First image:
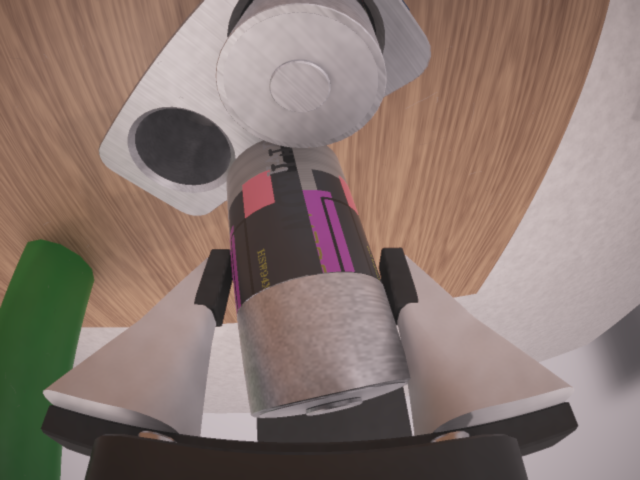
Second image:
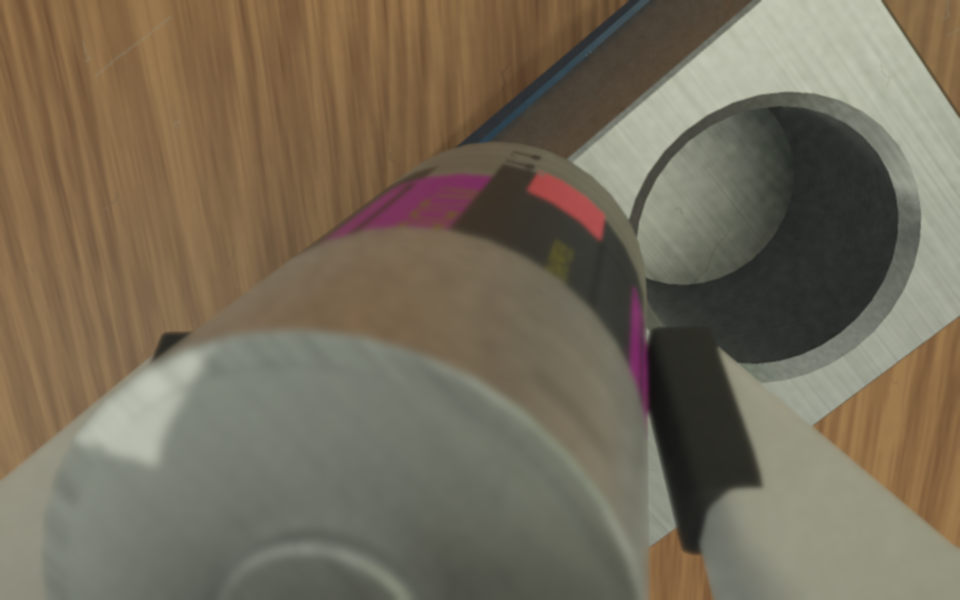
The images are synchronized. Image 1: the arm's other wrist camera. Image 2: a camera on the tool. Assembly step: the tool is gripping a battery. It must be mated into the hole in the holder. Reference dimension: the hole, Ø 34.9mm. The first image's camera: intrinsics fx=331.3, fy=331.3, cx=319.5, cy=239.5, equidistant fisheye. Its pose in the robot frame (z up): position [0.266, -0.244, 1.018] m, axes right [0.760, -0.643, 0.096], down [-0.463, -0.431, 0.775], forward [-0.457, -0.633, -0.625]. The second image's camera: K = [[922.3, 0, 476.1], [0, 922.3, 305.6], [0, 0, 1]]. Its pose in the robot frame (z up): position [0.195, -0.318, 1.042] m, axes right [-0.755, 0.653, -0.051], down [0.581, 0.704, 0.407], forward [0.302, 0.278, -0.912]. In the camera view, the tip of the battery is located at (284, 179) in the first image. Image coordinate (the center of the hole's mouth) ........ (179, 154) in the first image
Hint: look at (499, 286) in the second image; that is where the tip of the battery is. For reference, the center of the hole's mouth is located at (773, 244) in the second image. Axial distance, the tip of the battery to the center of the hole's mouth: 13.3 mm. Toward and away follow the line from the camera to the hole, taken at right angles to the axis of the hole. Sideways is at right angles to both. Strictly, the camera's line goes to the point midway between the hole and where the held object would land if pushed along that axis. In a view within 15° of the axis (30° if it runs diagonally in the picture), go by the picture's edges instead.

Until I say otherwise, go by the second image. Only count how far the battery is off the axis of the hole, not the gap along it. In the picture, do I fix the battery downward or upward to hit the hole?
Fix it upward in the picture.
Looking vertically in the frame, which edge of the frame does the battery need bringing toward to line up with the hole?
The top edge
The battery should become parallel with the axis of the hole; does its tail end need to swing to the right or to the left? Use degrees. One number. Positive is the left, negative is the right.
-13
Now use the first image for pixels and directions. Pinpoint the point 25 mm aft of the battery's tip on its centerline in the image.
(299, 253)
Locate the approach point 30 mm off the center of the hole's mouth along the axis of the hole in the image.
(151, 227)
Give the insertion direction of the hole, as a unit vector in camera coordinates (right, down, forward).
[0.01, -0.83, 0.56]
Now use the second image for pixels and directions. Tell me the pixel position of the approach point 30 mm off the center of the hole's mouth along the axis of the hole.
(882, 323)
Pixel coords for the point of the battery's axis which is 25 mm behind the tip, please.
(457, 369)
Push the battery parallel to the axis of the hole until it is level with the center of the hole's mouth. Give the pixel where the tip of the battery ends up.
(491, 255)
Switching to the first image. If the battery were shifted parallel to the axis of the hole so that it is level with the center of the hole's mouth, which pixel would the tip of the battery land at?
(287, 149)
